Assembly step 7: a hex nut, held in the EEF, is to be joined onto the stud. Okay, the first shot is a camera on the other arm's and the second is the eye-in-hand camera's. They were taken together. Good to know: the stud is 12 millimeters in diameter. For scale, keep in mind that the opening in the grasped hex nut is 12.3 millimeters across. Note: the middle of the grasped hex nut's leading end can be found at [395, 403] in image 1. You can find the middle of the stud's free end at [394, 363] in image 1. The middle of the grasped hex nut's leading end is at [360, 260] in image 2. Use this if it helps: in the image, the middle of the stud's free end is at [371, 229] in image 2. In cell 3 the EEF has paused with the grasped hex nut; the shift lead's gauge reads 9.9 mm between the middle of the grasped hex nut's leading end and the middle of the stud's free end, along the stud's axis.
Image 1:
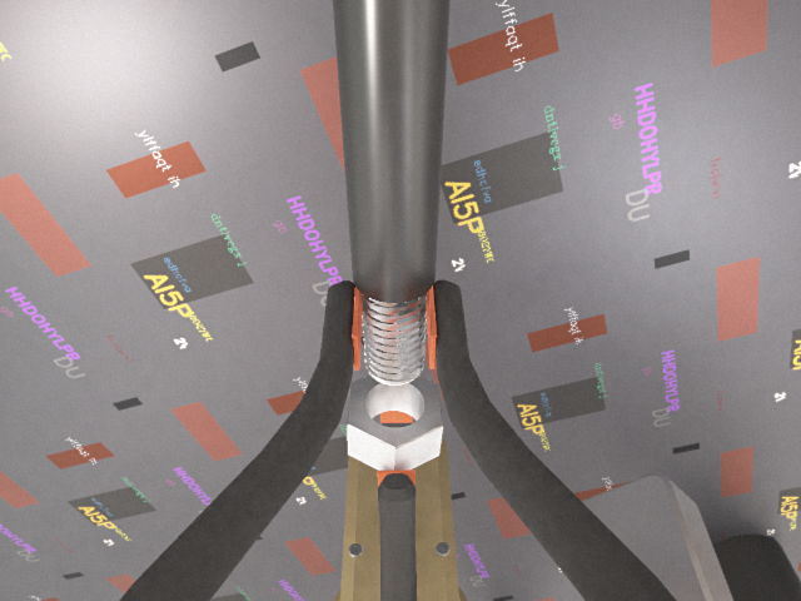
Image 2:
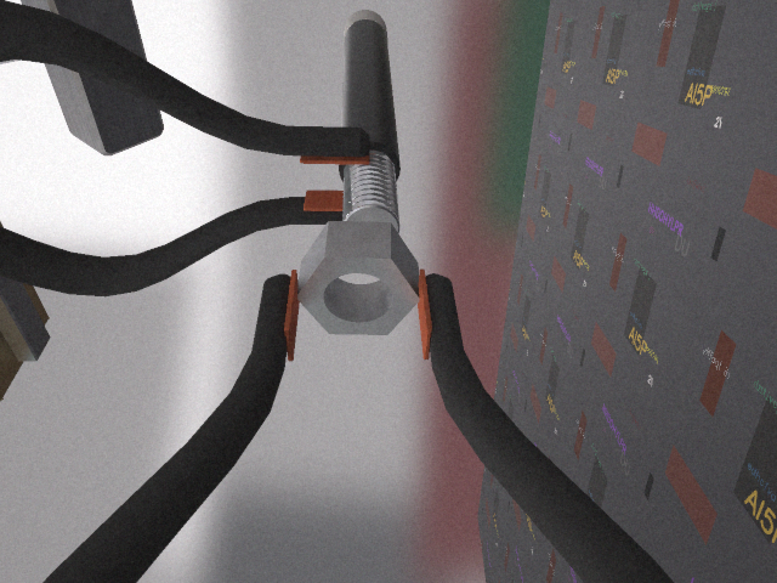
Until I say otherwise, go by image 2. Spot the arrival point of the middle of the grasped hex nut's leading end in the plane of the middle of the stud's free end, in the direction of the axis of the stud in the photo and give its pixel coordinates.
[359, 229]

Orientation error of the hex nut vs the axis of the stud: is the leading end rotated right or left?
Right

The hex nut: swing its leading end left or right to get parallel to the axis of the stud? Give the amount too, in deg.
Left, 2°

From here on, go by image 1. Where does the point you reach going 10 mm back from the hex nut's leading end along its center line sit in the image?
[393, 432]

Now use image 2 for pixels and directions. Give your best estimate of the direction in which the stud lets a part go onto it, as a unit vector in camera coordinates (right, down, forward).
[-0.04, -0.67, 0.74]

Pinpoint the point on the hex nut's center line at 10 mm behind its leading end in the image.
[358, 298]

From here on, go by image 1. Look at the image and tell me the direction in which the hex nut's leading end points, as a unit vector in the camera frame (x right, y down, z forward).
[0.03, -0.75, -0.66]

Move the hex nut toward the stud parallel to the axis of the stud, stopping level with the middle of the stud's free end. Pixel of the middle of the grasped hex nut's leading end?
[394, 372]

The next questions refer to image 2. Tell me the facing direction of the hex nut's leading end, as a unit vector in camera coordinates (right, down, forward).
[0.00, -0.70, 0.72]

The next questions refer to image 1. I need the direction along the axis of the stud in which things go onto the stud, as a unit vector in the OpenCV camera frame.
[0.00, -0.72, -0.69]

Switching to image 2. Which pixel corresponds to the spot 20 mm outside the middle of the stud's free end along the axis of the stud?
[373, 296]

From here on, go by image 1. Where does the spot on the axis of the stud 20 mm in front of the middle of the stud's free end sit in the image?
[395, 422]

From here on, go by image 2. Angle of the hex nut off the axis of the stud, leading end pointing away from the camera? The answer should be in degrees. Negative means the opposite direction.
-2

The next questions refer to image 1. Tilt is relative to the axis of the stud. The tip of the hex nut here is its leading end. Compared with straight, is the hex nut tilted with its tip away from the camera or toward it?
It's tilted with its tip away from the camera.

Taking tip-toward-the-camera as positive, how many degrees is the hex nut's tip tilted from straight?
-2 degrees
